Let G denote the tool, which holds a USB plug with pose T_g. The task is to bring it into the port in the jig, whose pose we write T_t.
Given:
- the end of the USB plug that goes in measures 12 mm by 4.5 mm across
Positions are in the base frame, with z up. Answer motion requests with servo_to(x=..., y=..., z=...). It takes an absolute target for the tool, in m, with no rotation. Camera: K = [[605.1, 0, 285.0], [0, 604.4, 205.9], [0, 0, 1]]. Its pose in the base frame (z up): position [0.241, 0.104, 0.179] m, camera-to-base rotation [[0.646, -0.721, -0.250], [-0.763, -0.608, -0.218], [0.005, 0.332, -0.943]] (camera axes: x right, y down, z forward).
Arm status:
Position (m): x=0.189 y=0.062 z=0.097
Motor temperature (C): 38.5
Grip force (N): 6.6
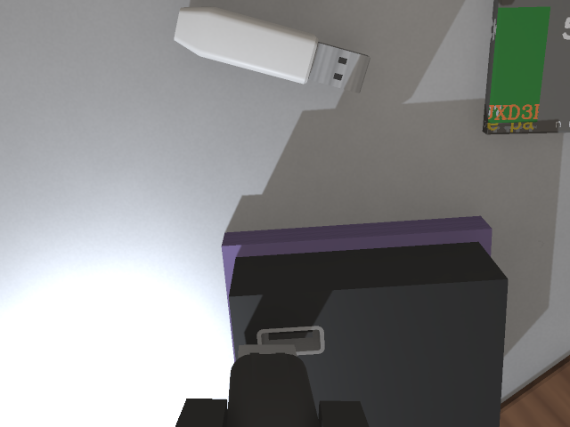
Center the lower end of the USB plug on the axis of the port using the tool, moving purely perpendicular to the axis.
servo_to(x=0.194, y=0.059, z=0.097)
